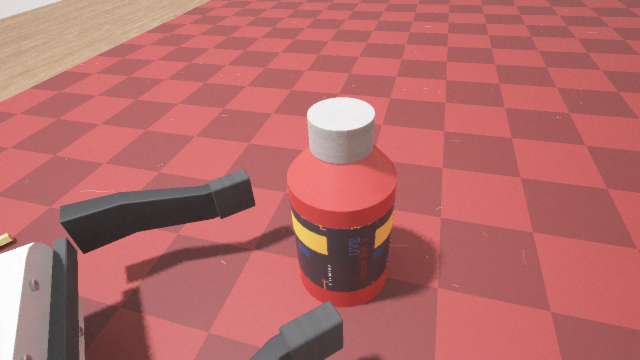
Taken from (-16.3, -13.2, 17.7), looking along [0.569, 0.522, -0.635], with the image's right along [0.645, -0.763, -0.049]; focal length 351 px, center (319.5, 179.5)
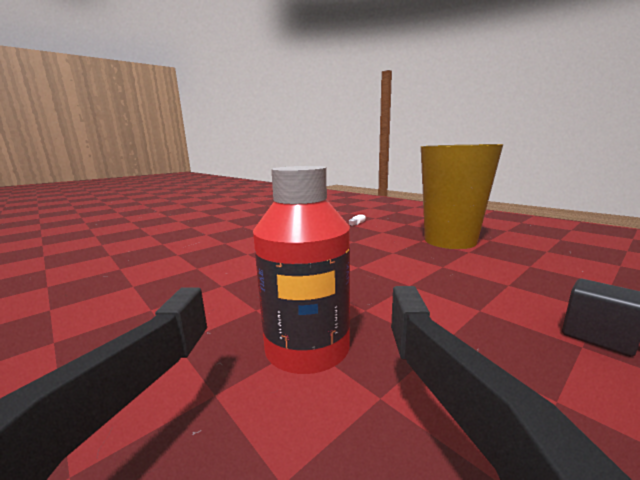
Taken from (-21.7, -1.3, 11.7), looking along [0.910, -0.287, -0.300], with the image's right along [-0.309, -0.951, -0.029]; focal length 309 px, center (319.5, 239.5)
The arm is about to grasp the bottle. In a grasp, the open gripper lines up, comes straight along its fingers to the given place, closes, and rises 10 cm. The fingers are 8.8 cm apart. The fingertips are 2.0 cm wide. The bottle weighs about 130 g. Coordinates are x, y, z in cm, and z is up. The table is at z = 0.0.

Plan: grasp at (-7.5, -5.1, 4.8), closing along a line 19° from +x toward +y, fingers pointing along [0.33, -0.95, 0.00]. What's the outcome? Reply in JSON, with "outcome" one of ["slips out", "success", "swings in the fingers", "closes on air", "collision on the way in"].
{"outcome": "success"}
